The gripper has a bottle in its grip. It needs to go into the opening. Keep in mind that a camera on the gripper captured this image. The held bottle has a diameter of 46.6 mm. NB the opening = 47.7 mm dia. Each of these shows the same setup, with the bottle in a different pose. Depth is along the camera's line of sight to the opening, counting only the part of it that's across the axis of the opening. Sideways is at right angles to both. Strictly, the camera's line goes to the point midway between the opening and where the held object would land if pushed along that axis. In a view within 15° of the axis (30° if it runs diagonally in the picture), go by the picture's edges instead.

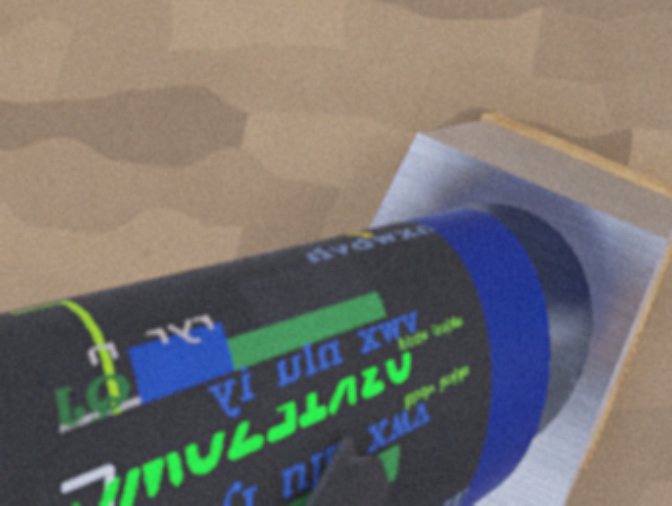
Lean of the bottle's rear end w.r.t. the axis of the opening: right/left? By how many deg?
Left, 28°

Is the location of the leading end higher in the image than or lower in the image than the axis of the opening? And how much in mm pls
Higher, 2.3 mm
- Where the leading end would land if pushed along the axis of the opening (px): [491, 316]
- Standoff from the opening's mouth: 11.4 mm

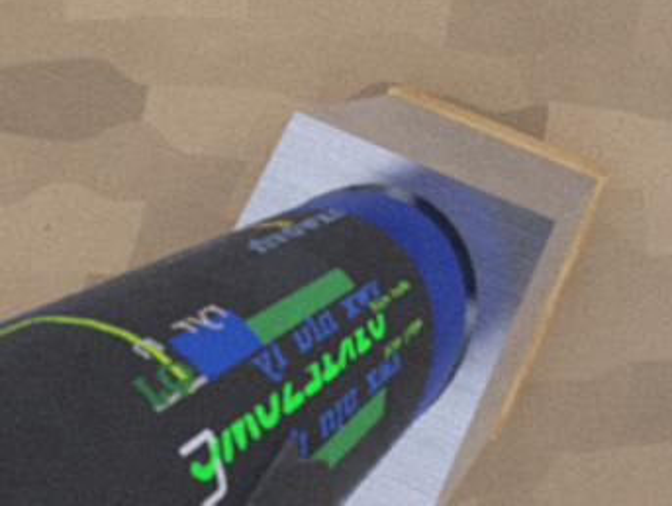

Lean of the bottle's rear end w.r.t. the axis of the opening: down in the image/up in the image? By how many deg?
0°

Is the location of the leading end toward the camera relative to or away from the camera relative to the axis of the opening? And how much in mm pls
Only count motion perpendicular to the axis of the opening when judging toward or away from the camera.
0.0 mm
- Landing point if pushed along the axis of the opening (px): [354, 311]
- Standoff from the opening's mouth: 1.6 mm

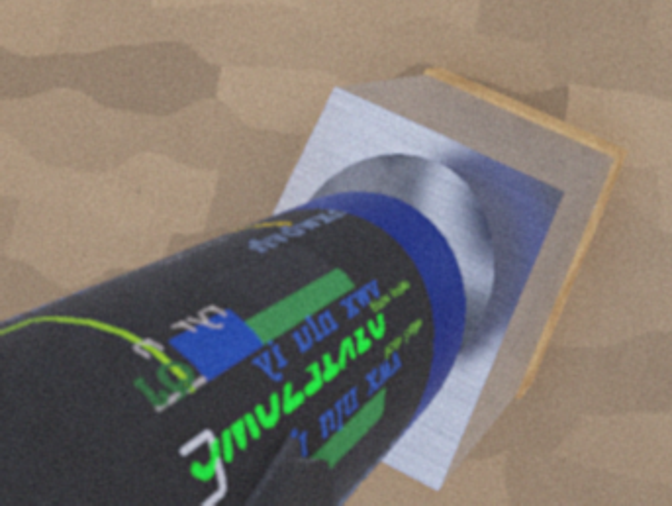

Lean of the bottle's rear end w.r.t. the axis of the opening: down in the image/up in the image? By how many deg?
Down, 2°
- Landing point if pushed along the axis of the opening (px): [392, 287]
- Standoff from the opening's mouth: 12.4 mm

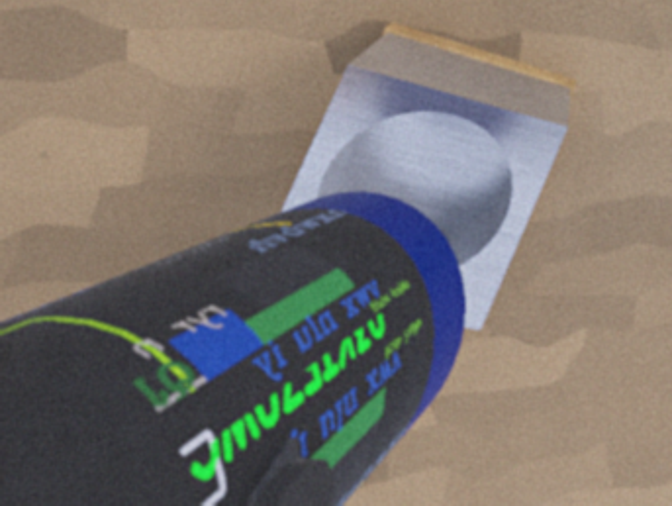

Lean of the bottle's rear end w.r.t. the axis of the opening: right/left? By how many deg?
Left, 20°

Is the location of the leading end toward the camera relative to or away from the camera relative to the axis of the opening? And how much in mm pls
Toward, 2.9 mm
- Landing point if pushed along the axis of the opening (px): [418, 185]
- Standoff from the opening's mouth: 51.7 mm

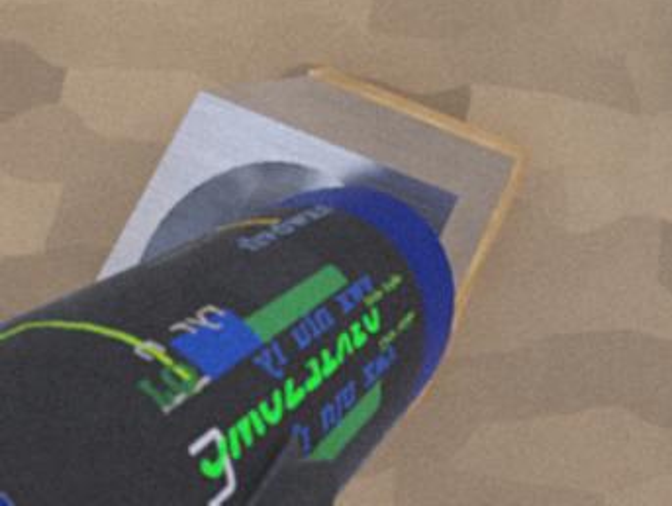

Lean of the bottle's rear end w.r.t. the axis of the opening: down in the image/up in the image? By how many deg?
Down, 2°

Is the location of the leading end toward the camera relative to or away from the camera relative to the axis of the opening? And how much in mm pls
Toward, 14.4 mm
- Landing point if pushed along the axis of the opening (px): [351, 297]
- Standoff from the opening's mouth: 4.9 mm

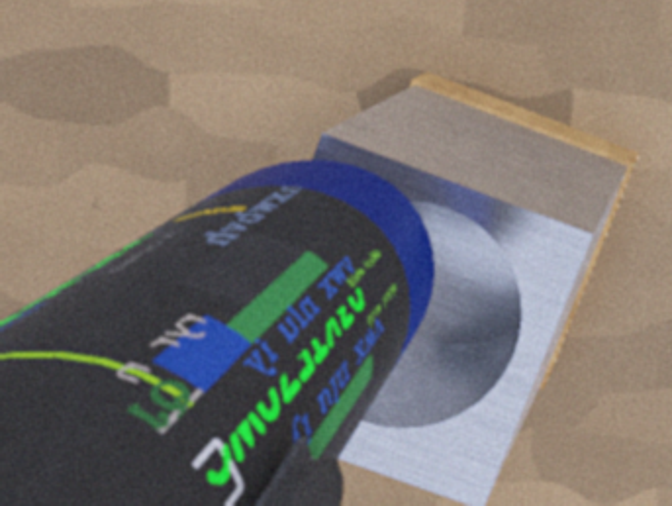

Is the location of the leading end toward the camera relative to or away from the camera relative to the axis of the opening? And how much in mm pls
Away, 1.8 mm
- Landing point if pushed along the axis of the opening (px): [332, 256]
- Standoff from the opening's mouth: 6.3 mm

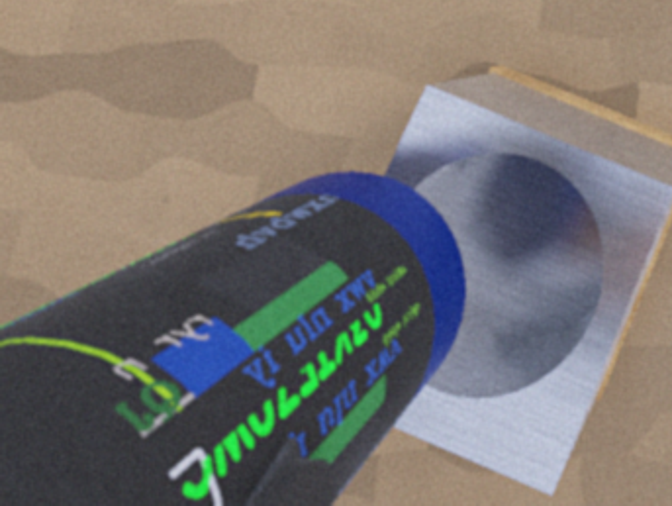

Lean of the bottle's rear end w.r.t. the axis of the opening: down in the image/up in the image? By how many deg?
Down, 5°

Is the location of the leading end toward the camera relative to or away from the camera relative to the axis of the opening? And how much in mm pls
Away, 18.7 mm
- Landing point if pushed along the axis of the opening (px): [375, 273]
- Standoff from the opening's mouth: 7.9 mm

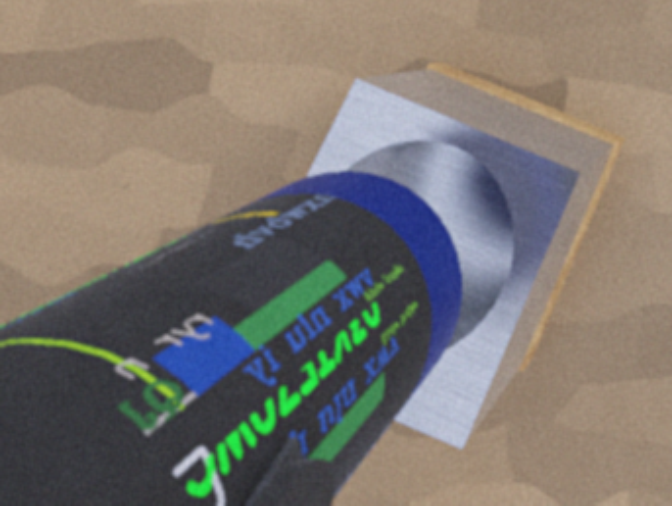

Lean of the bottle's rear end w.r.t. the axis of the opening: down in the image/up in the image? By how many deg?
Down, 6°

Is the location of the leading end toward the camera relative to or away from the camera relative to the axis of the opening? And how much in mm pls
0.0 mm
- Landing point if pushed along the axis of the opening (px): [409, 248]
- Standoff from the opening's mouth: 22.2 mm
